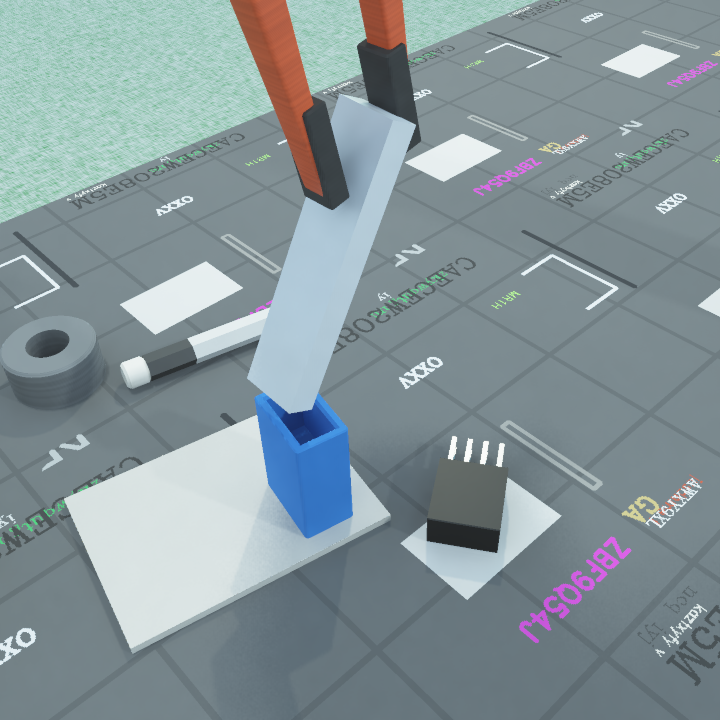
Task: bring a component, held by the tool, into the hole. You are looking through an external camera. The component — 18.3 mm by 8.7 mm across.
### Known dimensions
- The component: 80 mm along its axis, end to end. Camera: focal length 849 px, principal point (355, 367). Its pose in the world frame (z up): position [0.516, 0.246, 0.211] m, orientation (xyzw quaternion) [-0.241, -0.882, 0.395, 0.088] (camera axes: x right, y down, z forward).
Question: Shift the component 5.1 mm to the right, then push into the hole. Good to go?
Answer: Not yet. Swing the component's top 23° to the left and 15° toward the viewer, pivoting on its leading end. Turn it 12° clockwise, as seen from its top. Then make that move, and guide it straight in.

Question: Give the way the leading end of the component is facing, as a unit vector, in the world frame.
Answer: [0.45, 0.07, -0.89]

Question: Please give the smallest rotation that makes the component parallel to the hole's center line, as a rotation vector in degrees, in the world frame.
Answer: [-4, 27, 0]

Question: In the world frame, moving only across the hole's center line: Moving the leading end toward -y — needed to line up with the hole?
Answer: No

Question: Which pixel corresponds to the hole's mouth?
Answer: (300, 412)

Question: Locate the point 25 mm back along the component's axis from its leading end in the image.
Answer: (307, 313)

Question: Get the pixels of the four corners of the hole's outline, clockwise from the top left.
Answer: (265, 398), (299, 383), (335, 426), (300, 443)

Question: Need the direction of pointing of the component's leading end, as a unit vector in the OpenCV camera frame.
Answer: [-0.33, 0.86, 0.39]

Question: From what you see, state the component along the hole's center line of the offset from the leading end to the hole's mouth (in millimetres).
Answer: 8.7 mm

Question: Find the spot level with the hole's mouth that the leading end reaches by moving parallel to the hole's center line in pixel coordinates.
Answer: (282, 416)

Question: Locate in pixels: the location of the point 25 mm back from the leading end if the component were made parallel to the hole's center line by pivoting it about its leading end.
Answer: (269, 323)

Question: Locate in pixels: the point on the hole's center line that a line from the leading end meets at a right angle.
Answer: (297, 390)
